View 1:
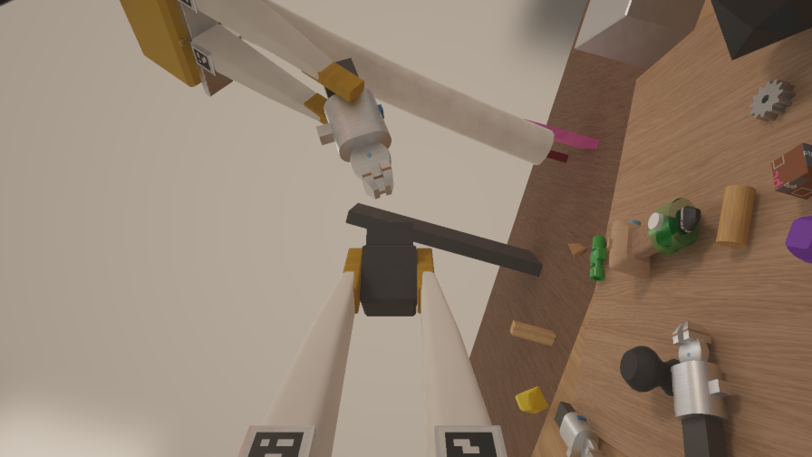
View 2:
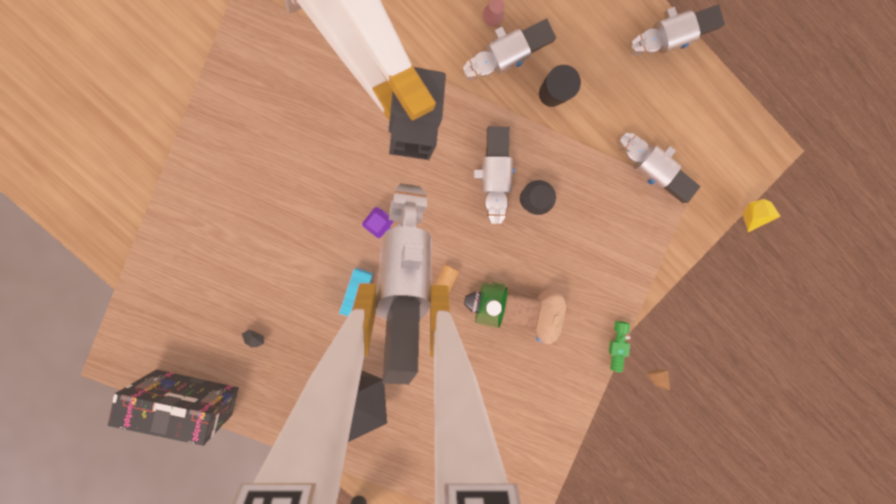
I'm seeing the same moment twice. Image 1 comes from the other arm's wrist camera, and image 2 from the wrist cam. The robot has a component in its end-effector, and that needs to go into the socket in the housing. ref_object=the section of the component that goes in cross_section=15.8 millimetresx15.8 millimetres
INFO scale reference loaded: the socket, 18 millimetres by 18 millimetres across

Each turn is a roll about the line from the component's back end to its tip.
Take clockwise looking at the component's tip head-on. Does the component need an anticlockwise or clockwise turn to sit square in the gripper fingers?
clockwise
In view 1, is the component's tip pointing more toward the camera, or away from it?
toward
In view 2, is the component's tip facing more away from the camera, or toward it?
away
